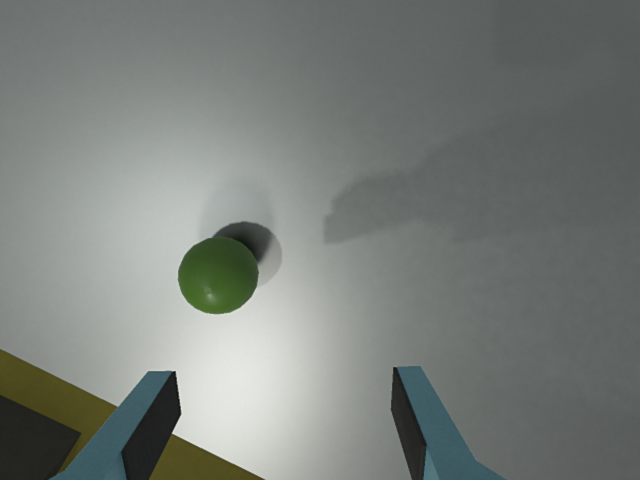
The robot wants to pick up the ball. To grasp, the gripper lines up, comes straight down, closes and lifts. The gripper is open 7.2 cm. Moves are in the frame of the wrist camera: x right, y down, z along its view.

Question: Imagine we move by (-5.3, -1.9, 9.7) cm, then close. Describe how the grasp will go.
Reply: It's held firmly, and lifts cleanly.
